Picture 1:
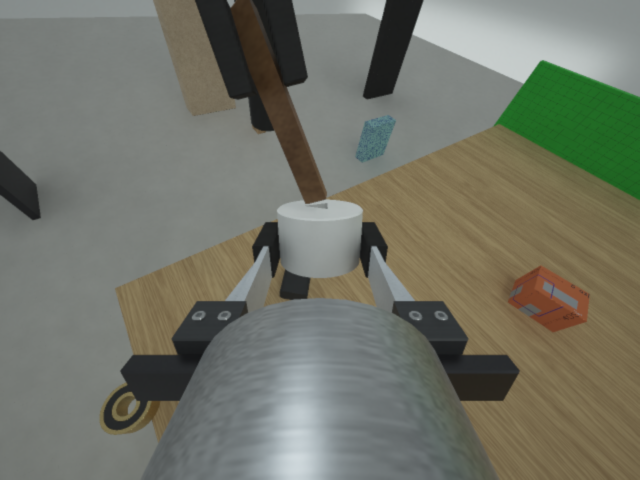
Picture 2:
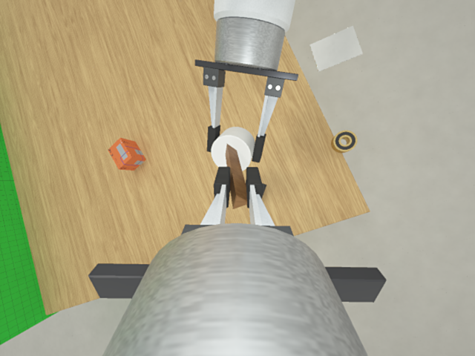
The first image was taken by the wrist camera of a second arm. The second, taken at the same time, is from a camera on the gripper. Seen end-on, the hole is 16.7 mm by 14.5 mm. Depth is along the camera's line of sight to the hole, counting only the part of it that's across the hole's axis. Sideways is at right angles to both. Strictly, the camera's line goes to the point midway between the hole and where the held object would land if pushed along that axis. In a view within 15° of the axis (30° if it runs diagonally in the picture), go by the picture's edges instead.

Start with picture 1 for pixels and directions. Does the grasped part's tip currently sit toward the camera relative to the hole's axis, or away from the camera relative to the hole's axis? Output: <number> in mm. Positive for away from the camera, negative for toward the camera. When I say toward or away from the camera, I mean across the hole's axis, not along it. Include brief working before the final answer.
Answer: Picture 1: tip at (320, 199), hole at (319, 205)
Picture 2: tip at (229, 149), hole at (230, 159)
Let g be the gap along the axis, d the offset away from picture 1's camera, and s the offset to the right in picture 1
s ≈ 0.2 mm
In picture 1 it looks 3.3 mm out along the axis: 0.98 g + 0.22 d = 3.3
In picture 2 it looks -9.0 mm out along the axis: 0.53 g + 0.78 d + 0.33 s = -9.0
Solving: g = 7.1 mm, d = -16.4 mm
Final answer: -16.4
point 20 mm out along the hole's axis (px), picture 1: (319, 171)
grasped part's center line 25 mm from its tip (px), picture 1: (301, 153)
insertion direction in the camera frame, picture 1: [0.00, 0.93, 0.36]
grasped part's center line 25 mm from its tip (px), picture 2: (231, 160)
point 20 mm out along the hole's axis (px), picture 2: (225, 167)
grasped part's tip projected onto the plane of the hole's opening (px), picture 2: (231, 146)
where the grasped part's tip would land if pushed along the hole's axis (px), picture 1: (320, 212)
